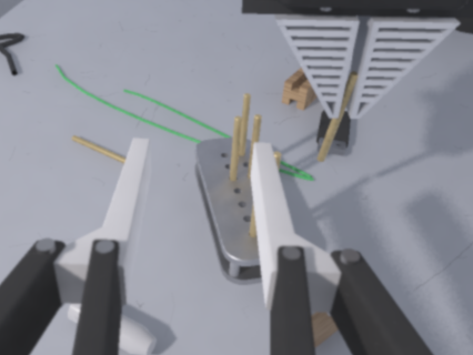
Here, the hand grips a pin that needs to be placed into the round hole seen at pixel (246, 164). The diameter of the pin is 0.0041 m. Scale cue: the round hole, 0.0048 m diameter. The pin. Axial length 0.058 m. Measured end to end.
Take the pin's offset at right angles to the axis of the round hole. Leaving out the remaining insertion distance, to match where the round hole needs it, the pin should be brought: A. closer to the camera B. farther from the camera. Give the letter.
B
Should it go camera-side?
No.
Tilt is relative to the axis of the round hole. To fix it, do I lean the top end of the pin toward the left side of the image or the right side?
Left side
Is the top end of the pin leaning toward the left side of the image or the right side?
Right side
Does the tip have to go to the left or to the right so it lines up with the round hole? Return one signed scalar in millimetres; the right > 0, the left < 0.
-41
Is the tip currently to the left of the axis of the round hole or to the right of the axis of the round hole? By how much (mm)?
Right, 41 mm
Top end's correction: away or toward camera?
away
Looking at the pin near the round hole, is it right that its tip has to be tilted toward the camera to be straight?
Yes
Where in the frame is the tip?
(320, 159)
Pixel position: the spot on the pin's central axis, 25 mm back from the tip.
(333, 126)
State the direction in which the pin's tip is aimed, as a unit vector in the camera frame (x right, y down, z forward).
[-0.09, 0.69, 0.72]
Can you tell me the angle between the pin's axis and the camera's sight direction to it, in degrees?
45.8°
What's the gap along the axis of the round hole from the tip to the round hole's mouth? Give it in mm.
25 mm
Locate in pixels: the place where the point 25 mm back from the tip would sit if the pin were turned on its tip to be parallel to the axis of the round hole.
(329, 121)
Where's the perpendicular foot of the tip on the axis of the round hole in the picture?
(249, 131)
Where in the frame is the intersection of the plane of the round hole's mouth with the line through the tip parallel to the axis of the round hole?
(312, 193)
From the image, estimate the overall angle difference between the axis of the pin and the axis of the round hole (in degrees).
9.3°
